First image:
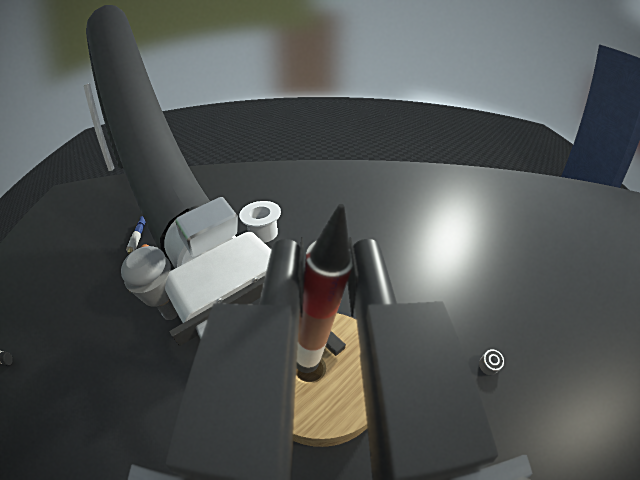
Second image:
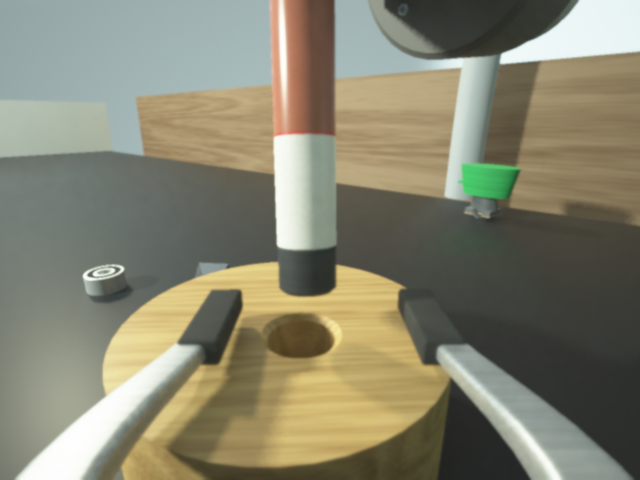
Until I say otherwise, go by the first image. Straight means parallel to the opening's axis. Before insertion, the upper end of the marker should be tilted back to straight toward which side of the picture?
Left
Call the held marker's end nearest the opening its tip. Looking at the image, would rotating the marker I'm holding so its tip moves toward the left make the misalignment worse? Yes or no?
Yes
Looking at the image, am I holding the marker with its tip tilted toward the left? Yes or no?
Yes
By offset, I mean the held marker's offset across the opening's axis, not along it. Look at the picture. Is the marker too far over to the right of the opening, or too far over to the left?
left
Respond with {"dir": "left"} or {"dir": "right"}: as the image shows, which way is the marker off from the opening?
{"dir": "left"}
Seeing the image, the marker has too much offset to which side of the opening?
The left
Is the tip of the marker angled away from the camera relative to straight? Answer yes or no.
yes
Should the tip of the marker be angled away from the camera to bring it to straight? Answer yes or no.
no
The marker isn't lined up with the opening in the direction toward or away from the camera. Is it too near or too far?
Too near
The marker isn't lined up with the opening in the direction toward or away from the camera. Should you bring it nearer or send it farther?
Farther
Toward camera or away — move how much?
1.6 mm away from the camera.
